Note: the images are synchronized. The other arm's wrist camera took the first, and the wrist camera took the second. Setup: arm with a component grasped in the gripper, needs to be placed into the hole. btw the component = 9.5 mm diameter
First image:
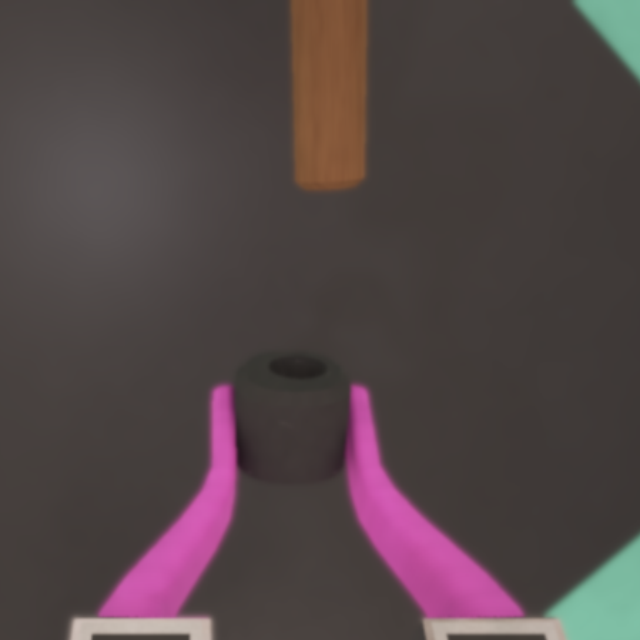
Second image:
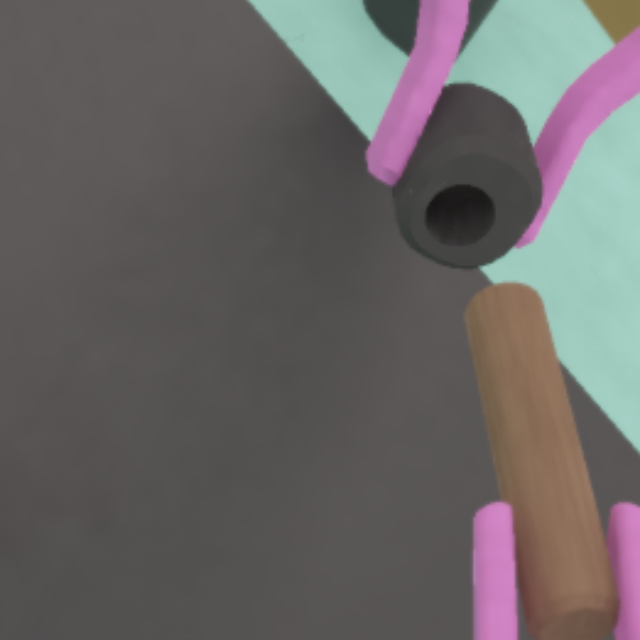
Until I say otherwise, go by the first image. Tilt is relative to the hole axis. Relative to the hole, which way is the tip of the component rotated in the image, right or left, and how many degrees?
Right, 4 degrees
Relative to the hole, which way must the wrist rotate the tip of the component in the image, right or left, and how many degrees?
Left, 4 degrees
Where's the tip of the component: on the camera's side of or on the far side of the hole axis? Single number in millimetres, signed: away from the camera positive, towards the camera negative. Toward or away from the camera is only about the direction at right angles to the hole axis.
-6.2
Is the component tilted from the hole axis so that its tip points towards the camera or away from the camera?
Towards
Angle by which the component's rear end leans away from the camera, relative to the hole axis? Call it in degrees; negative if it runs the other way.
3
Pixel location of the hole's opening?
(297, 366)
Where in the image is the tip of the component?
(329, 187)
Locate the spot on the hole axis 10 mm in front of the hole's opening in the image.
(301, 309)
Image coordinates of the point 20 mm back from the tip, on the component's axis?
(328, 22)
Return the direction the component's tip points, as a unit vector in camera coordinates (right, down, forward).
[0.07, 0.91, 0.41]
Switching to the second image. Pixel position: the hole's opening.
(460, 216)
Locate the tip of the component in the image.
(502, 306)
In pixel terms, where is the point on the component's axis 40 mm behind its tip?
(565, 580)
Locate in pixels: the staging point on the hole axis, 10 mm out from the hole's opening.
(468, 258)
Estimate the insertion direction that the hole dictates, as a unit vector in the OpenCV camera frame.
[-0.11, -0.75, 0.65]
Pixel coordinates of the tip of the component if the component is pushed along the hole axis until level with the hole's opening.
(472, 171)
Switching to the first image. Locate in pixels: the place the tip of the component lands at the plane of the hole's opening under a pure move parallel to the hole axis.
(316, 383)
